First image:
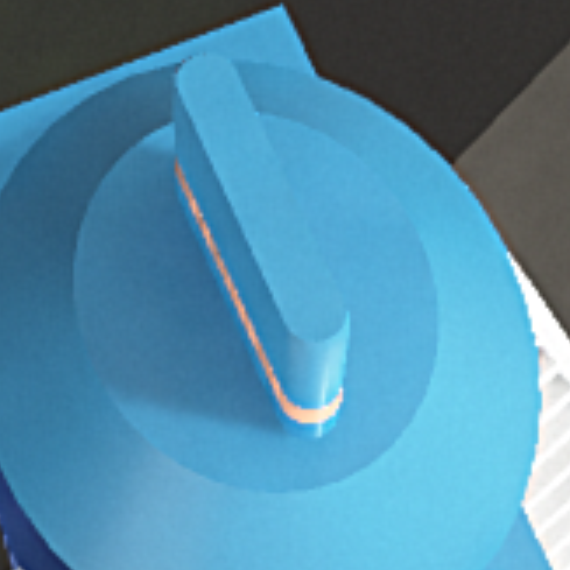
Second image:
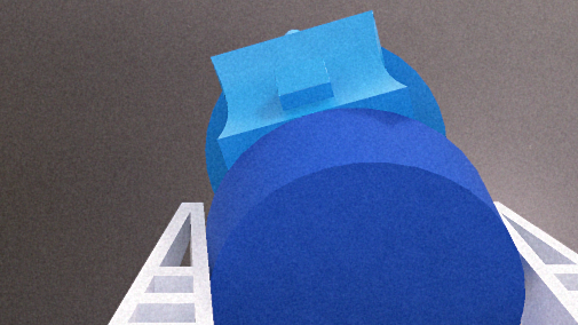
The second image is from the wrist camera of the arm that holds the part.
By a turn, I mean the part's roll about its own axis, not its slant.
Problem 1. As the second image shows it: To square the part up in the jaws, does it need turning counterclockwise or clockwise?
clockwise
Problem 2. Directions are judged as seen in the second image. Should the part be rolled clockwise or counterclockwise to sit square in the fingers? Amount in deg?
clockwise, 18°
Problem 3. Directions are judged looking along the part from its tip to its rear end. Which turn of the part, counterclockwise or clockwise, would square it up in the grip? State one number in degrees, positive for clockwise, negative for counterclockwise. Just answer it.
-18
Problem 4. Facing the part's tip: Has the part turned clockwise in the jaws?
yes
